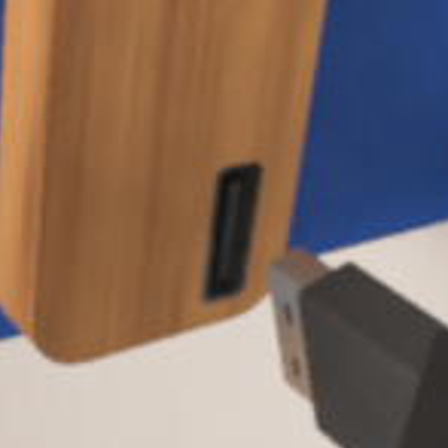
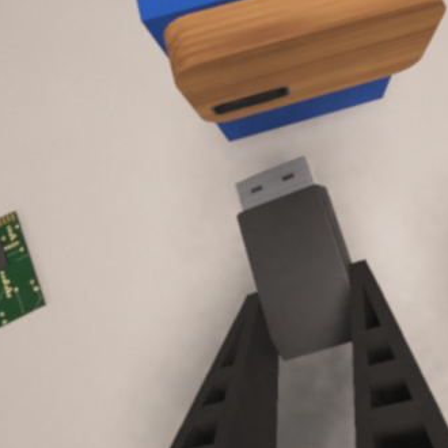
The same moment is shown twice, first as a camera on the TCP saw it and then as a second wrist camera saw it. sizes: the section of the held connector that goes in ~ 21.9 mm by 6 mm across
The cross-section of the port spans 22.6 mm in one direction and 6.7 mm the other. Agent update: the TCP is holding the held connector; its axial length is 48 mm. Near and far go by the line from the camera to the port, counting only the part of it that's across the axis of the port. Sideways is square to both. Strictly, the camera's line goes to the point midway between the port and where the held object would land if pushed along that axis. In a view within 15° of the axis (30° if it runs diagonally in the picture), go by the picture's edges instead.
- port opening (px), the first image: (231, 234)
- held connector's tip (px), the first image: (292, 315)
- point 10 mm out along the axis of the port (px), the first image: (268, 263)
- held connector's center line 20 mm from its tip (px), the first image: (389, 389)
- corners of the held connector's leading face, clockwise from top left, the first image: (264, 263), (300, 242), (316, 362), (283, 384)
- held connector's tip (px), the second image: (272, 170)
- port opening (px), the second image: (251, 101)
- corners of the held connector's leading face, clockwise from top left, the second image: (233, 183), (304, 155), (310, 157), (242, 184)
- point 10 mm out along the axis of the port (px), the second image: (259, 130)
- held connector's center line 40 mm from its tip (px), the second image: (316, 315)
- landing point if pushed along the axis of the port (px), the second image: (250, 92)
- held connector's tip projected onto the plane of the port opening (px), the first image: (197, 238)

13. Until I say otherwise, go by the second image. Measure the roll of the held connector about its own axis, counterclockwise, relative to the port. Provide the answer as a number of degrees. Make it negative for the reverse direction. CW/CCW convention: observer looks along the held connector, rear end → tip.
+16.8

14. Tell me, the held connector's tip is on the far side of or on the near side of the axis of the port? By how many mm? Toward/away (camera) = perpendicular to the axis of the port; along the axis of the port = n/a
near side, 6.2 mm

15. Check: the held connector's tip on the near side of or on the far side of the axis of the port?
near side

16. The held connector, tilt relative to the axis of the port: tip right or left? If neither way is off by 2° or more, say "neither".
neither

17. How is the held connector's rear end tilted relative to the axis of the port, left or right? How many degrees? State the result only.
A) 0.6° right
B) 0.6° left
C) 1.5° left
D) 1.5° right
D
